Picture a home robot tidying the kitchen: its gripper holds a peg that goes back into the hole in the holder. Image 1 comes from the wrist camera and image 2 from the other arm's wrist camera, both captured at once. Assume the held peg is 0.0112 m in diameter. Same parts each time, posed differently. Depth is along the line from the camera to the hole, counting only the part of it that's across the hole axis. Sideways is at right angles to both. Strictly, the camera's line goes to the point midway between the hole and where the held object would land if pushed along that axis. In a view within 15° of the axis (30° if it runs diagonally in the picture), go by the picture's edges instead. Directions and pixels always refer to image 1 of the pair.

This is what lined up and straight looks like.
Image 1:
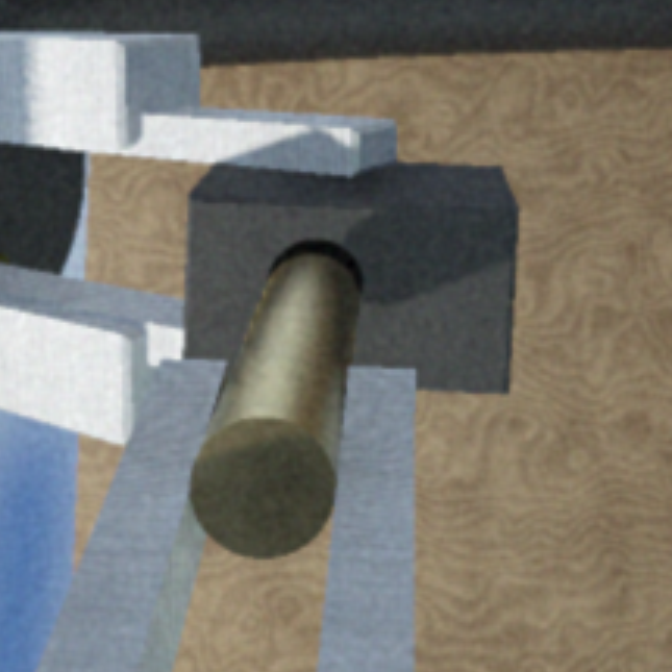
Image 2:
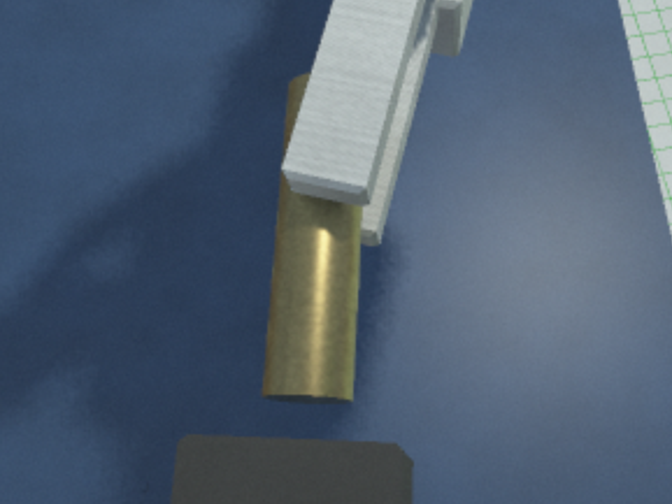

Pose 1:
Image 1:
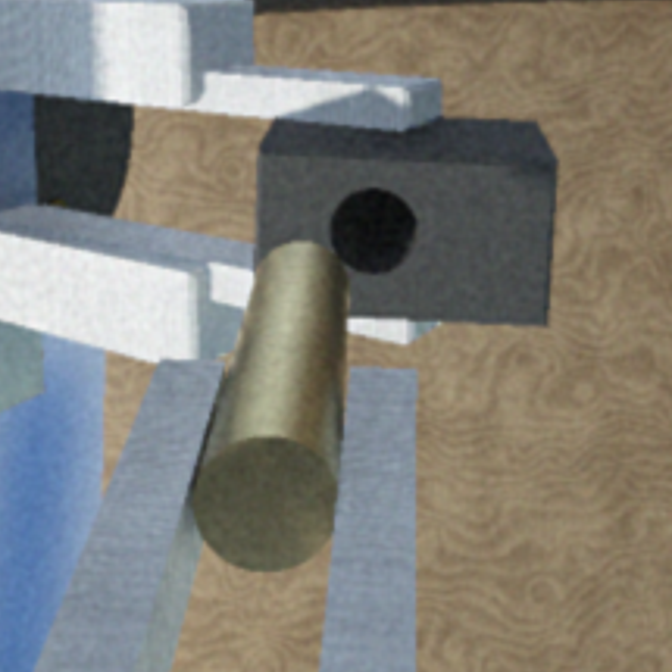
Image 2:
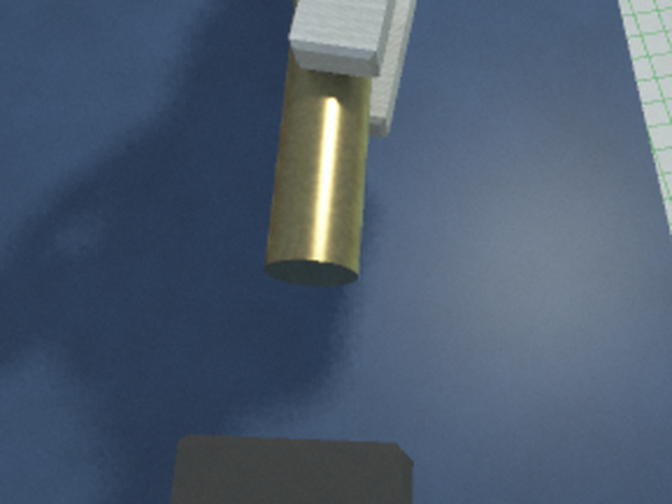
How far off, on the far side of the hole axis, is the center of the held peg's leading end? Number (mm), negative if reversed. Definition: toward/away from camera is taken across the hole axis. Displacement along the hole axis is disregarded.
1.7
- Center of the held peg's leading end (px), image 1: (301, 288)
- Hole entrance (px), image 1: (373, 231)

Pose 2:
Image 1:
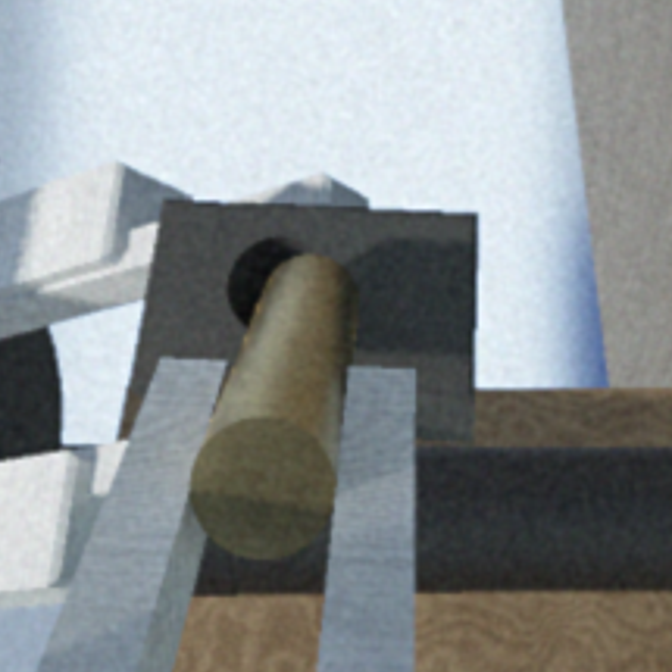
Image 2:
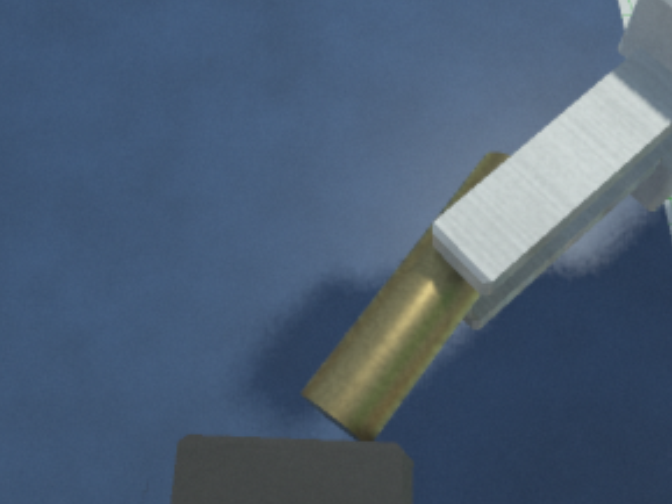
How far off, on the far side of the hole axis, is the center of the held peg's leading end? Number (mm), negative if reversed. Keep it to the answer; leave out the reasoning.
-5.0
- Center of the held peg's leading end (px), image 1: (311, 302)
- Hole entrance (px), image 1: (276, 284)

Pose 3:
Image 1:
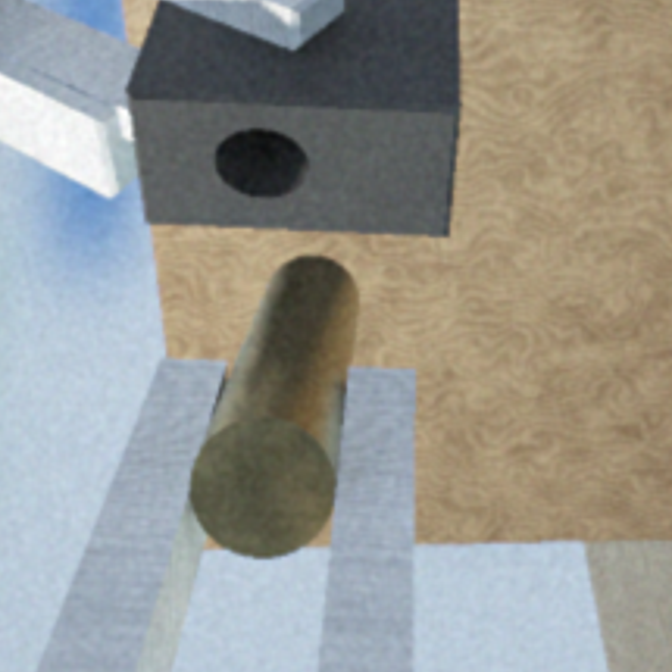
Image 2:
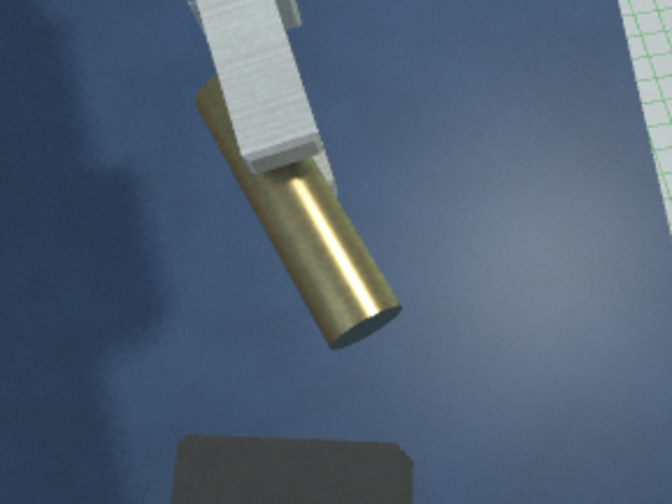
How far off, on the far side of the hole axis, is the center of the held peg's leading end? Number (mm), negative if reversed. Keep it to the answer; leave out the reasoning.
5.1
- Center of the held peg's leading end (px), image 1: (311, 302)
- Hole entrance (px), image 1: (261, 164)
